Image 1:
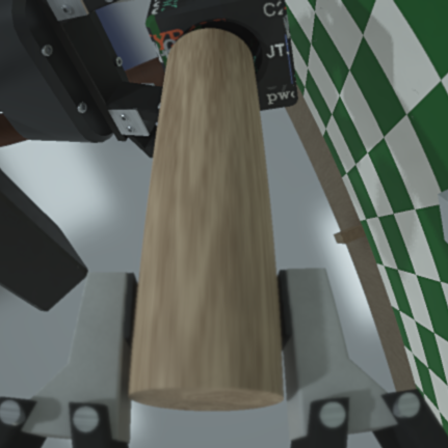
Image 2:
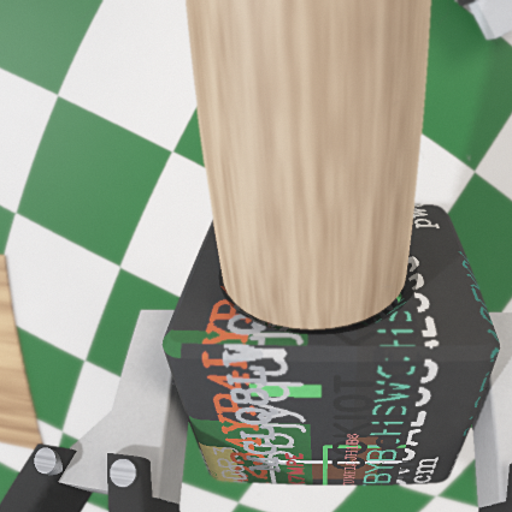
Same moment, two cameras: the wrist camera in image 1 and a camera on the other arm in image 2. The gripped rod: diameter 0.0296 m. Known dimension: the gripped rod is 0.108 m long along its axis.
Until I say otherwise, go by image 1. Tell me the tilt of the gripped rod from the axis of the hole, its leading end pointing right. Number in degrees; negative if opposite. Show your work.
Leading end at (210, 65)
50 mm back along its center line: (209, 170)
If it were straight, that would be at (212, 169)
The difference has a component of 3.3 px left
At about 3.87 px/mm, that's 3.3 / 3.87 = 0.9 mm
Its back end leans asin(0.9 / 50) = 1° that way, so its leading end points right
=> 1

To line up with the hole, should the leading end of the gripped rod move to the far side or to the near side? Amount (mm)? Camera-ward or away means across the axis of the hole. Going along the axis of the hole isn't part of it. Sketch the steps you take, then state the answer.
Image 1: leading end at (210, 65), hole at (220, 60)
Image 2: leading end at (314, 265), hole at (318, 266)
Let g be the gap along the axis, d the offset away from image 1's camera, and s the offset to the right in image 1
s ≈ -3.6 mm
In image 1 it looks 1.5 mm out along the axis: 0.53 g + 0.85 d + 0.02 s = 1.5
In image 2 it looks 0.1 mm out along the axis: 0.82 g - 0.13 d + 0.56 s = 0.1
Solving: g = 2.6 mm, d = 0.2 mm
=> Near side, 0.2 mm

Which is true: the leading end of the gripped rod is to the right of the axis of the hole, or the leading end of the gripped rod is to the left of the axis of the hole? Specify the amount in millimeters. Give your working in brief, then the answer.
Leading end at (210, 65), hole at (220, 60)
Gap along the axis ≈ 2.6 mm
Pushed straight in, it lands at (210, 61)
Its miss has a component of 10.3 px left
Scale that way ≈ 2.88 px/mm
Offset = 10.3 / 2.88 = 3.6 mm
=> Left, 3.6 mm
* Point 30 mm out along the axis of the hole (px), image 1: (223, 113)
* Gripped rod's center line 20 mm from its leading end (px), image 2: (311, 149)
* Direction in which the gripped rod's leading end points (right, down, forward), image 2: [0.02, 0.77, 0.64]
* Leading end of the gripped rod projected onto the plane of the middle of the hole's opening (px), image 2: (314, 278)
